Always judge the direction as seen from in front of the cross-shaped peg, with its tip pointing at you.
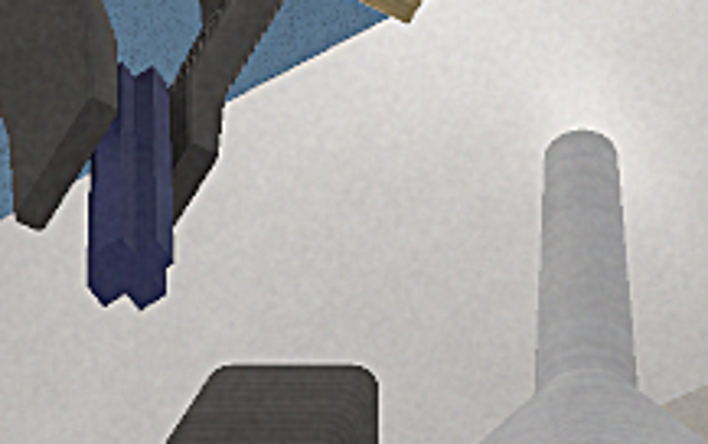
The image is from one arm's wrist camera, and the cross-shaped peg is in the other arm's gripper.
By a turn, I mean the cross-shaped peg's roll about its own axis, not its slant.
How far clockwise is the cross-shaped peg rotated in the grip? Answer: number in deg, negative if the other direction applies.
27
